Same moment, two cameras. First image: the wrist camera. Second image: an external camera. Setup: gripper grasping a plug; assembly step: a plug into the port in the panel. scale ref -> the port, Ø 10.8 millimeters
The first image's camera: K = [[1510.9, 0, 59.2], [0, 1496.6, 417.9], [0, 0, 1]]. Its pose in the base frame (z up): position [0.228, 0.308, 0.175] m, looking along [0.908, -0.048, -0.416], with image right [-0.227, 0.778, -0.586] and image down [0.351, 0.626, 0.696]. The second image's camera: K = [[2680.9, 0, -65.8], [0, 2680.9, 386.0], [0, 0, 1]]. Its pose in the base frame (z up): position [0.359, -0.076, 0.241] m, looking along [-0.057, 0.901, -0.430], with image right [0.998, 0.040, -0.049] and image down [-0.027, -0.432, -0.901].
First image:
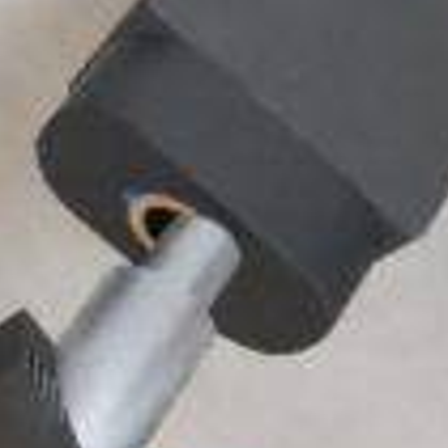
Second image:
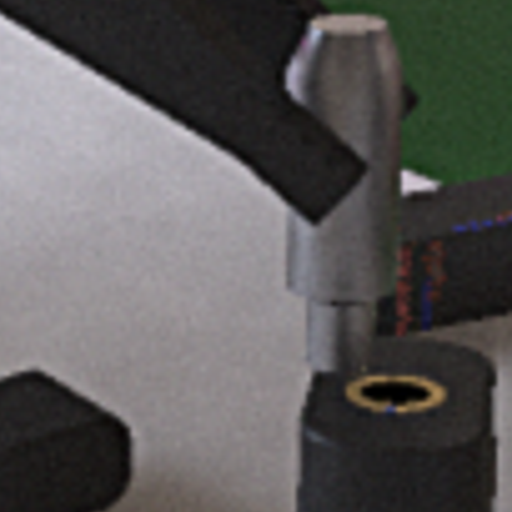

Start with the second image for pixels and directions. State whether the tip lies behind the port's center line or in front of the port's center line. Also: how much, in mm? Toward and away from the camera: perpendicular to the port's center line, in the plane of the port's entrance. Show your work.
The second image: tip at [339, 370], port at [395, 392]
The first image: tip at [210, 235], port at [175, 234]
Let g be the gap along the axis, d the offset away from the second image's camera, and s the offset to the right in the second image
s ≈ -8.6 mm
In the second image it looks 3.2 mm out along the axis: 0.93 g + 0.36 d = 3.2
In the first image it looks 3.9 mm across the axis (right is positive): 1.0 d - 0.09 s = 3.9
Solving: g = 2.2 mm, d = 3.1 mm
Answer: Behind, 3.1 mm

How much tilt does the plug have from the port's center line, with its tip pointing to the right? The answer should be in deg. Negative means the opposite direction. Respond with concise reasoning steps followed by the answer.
Tip at [339, 370]
50 mm back along its center line: [347, 52]
If it were straight, that would be at [347, 52]
The difference has a component of 0.0 px to the left
At about 6.87 px/mm, that's 0.0 / 6.87 = 0.0 mm
Its rear end leans asin(0.0 / 50) = 0° that way
Answer: 0

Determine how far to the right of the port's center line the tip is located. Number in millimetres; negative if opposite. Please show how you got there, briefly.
Tip at [339, 370], port at [395, 392]
Gap along the axis ≈ 2.2 mm
Pushed straight in, it lands at [338, 383]
Its miss has a component of 56.6 px to the left
Scale that way ≈ 6.6 px/mm
Offset = 56.6 / 6.6 = 8.6 mm
Answer: -8.6
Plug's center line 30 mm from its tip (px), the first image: [93, 402]
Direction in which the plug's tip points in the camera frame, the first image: [0.53, -0.75, 0.40]
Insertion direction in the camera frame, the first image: [0.53, -0.75, 0.40]
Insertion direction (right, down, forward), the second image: [0.03, 0.93, 0.36]
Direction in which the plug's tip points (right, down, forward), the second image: [0.03, 0.93, 0.36]
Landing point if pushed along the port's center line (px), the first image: [218, 224]
